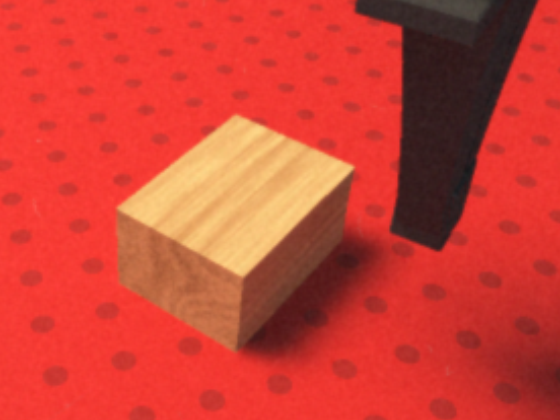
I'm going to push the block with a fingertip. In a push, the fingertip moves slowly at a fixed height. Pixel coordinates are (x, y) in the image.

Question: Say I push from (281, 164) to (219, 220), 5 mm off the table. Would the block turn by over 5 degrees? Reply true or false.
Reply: true
